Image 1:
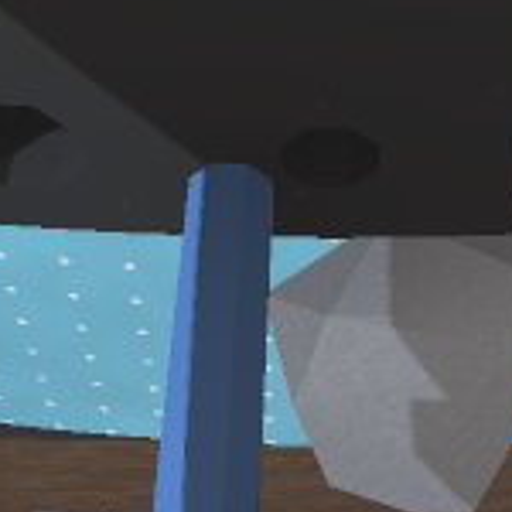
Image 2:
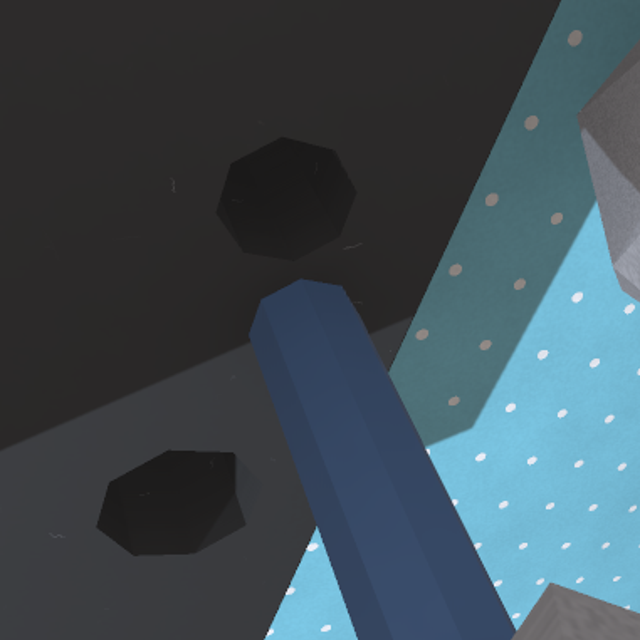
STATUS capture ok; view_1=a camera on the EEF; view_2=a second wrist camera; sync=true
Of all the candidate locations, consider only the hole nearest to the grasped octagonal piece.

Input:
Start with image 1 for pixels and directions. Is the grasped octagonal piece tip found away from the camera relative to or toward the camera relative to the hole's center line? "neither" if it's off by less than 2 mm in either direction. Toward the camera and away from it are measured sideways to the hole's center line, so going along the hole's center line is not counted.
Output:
away
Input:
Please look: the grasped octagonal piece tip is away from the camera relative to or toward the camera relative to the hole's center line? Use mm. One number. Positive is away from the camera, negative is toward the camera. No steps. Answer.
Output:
6
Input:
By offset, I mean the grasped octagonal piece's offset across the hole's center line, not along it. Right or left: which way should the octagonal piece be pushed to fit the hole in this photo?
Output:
It should be pushed to the right.
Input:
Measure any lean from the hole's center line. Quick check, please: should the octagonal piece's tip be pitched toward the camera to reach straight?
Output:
Yes
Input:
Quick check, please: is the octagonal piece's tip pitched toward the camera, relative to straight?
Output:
No
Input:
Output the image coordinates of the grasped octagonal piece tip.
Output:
(232, 185)
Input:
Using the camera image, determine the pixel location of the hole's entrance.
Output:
(329, 158)
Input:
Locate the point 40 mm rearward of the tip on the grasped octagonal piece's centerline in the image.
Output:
(208, 497)
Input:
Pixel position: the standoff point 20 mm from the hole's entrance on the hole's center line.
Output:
(327, 306)
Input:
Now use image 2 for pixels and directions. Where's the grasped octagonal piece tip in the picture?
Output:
(303, 321)
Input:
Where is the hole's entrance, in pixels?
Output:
(288, 202)
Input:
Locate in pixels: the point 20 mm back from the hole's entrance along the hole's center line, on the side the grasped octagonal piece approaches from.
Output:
(365, 350)
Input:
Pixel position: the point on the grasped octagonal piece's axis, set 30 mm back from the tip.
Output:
(408, 566)
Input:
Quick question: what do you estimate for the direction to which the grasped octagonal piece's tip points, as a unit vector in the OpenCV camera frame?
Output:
[-0.41, -0.66, 0.63]
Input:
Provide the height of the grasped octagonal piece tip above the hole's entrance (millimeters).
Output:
0 mm
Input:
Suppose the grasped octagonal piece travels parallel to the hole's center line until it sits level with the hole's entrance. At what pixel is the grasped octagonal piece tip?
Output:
(302, 319)
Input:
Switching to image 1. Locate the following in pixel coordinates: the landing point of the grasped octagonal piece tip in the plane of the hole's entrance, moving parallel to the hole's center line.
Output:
(232, 183)
